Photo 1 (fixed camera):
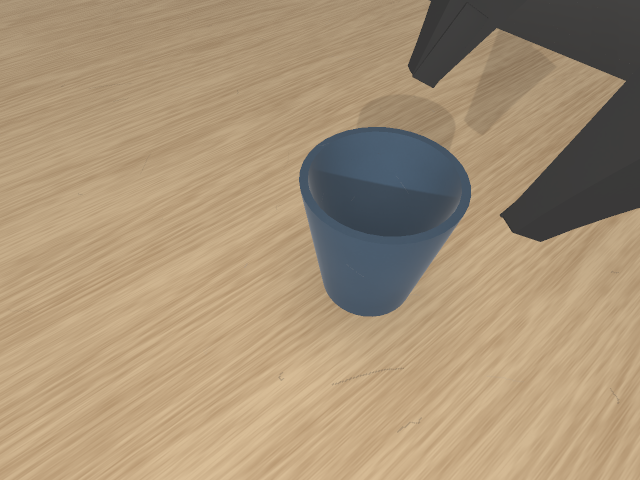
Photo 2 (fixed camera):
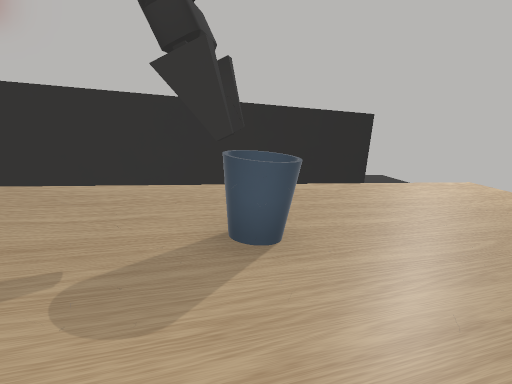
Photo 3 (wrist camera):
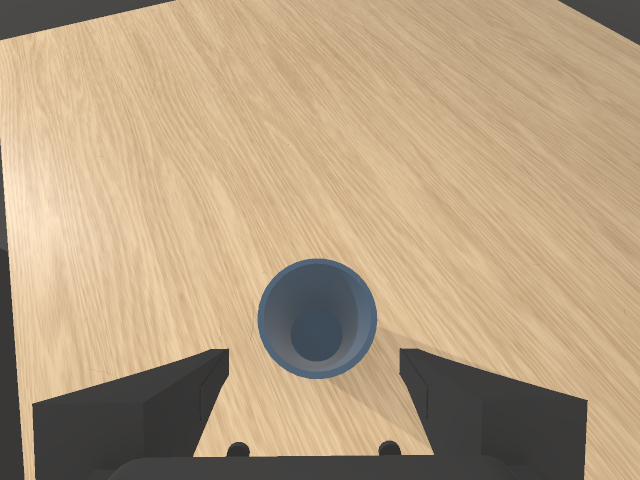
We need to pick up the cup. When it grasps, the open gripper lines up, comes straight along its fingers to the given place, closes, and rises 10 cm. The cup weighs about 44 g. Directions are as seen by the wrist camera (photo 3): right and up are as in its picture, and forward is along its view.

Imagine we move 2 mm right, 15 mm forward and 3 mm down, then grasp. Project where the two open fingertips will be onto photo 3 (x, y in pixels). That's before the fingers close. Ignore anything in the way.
(242, 354) and (395, 353)

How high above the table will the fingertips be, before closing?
72 mm

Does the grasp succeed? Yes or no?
No
